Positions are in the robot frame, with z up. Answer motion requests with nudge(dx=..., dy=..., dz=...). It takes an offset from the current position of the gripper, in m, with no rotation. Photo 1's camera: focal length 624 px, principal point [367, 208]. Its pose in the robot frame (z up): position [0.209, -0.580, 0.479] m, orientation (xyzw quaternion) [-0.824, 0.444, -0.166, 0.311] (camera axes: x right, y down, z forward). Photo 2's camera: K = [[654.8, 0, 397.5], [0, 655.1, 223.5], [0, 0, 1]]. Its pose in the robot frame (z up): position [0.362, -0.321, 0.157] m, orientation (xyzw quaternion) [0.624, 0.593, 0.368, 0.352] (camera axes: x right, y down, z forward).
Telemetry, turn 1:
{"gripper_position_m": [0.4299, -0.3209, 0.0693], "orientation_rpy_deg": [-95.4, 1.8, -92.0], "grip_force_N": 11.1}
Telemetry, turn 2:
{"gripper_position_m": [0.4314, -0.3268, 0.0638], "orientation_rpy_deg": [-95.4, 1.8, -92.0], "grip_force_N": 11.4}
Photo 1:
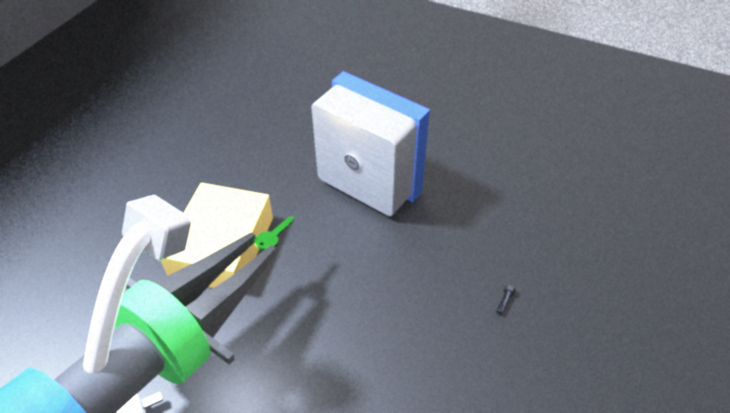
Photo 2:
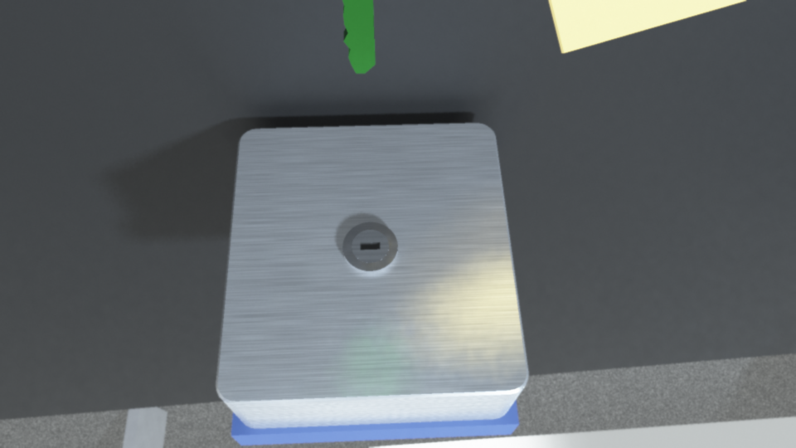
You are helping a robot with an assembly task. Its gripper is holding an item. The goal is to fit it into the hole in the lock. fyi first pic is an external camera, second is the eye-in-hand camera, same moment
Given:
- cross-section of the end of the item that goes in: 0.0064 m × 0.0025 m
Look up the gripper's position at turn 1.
[0.4299, -0.3209, 0.0693]

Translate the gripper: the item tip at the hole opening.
nudge(dx=0.0863, dy=-0.0034, dz=-0.0007)

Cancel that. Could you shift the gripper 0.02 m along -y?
nudge(dx=0.0000, dy=-0.0200, dz=0.0000)
